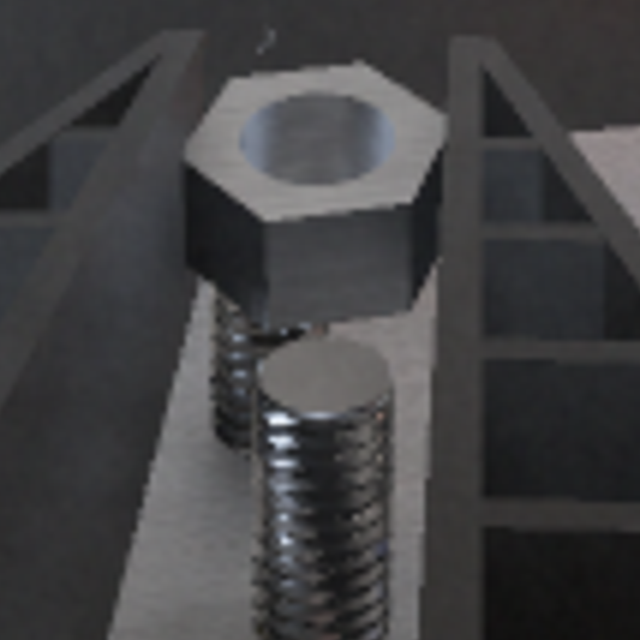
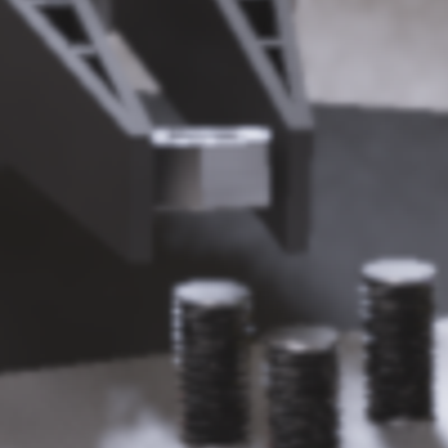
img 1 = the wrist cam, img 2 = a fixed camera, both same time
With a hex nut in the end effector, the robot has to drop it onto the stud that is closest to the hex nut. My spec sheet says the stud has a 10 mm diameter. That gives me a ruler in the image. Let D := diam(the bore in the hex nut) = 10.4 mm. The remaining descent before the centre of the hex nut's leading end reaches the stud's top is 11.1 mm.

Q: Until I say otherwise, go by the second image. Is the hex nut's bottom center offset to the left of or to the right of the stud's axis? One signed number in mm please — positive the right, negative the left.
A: -0.4

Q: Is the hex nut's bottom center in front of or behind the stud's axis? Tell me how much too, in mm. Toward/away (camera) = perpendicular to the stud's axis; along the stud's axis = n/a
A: behind, 2.7 mm

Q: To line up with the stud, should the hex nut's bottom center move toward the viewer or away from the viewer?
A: toward

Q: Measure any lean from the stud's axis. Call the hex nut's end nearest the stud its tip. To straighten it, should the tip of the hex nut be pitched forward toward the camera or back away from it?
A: The tip should be pitched back away from the camera.

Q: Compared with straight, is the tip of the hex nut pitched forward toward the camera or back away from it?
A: The tip is pitched forward toward the camera.

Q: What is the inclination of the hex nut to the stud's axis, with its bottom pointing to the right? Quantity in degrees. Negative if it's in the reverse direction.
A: 1

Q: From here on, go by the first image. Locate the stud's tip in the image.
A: (324, 373)

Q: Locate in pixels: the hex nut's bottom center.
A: (318, 247)

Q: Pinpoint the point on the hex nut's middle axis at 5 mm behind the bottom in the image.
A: (318, 183)

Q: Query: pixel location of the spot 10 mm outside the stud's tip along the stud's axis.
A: (324, 240)

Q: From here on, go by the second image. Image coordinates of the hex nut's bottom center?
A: (208, 202)

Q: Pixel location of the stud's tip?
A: (212, 292)

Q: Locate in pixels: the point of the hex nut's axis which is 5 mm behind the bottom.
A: (206, 163)

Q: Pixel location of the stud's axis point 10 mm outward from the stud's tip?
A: (211, 215)

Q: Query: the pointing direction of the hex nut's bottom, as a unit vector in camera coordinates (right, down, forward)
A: [0.04, 1.00, -0.02]

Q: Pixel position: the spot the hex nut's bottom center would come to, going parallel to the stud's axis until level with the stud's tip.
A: (209, 286)

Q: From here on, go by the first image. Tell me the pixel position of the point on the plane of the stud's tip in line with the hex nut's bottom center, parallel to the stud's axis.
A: (318, 397)

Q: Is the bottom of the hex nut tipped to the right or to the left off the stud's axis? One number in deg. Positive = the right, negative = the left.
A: 1

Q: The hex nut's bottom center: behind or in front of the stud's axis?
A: in front

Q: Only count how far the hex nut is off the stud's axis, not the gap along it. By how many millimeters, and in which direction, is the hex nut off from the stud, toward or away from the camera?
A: 2.7 mm toward the camera
